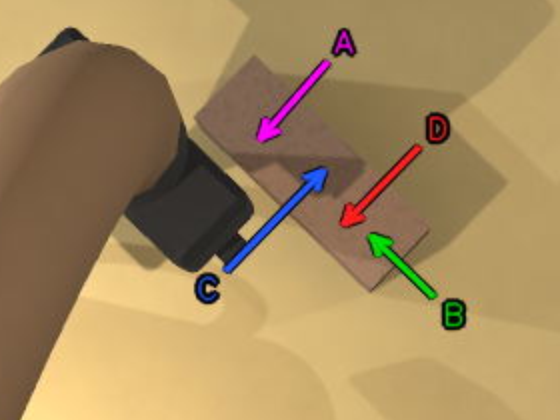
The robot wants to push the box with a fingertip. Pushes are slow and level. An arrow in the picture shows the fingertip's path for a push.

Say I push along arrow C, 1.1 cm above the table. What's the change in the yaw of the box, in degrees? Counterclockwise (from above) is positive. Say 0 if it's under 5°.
0
